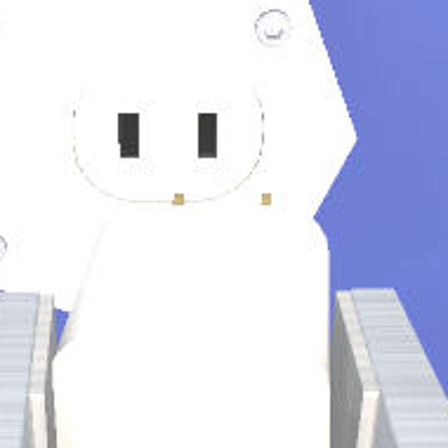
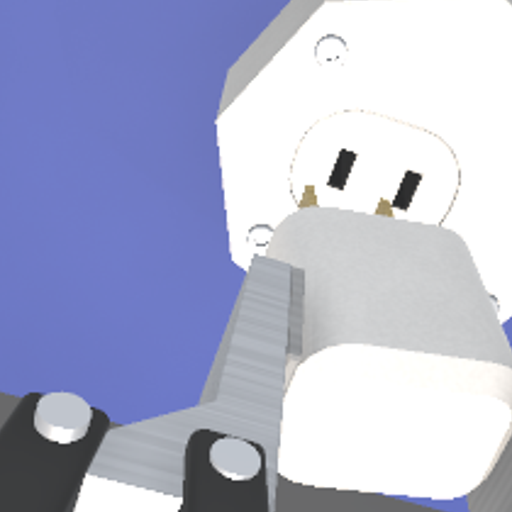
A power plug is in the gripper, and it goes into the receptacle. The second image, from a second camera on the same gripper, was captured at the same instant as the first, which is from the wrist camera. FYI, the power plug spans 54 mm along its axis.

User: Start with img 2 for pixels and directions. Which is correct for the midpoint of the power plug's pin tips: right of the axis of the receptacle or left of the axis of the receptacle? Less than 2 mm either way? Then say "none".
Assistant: left
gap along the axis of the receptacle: 20 mm
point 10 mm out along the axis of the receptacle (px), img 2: (376, 205)
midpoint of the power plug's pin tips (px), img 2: (341, 206)
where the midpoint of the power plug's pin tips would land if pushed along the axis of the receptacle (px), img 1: (214, 150)
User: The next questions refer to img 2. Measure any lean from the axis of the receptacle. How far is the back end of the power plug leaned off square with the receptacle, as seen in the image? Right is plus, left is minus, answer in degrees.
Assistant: 7°
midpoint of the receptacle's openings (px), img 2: (374, 180)
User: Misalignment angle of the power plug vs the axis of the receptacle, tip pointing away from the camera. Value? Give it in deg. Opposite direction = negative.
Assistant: -5
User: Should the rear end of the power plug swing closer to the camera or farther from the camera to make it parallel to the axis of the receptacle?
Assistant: closer
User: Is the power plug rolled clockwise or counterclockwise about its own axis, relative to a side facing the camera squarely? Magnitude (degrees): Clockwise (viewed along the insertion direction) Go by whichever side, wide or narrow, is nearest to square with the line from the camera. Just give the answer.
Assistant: 29° clockwise
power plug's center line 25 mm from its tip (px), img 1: (208, 300)
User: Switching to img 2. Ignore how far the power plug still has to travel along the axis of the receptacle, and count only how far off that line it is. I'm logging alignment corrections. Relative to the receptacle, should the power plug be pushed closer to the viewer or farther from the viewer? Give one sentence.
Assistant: It should be pushed farther from the viewer.
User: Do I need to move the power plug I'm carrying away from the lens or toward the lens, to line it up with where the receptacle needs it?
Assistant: I need to move it away from the lens.
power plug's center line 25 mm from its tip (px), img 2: (365, 299)
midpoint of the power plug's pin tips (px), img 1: (223, 211)
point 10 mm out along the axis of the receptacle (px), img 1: (169, 163)
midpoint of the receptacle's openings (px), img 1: (168, 135)
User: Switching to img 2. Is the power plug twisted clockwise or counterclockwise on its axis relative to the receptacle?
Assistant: counterclockwise
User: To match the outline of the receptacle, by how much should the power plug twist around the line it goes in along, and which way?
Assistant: Clockwise, 4°.
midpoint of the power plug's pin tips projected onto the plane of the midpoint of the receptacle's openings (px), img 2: (340, 154)
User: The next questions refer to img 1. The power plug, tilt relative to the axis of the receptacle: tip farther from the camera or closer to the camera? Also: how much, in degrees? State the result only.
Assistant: 3° farther
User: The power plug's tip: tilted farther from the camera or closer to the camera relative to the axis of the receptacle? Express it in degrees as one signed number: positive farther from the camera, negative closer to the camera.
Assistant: 3
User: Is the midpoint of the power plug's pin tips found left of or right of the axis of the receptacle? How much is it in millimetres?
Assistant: 7 mm right
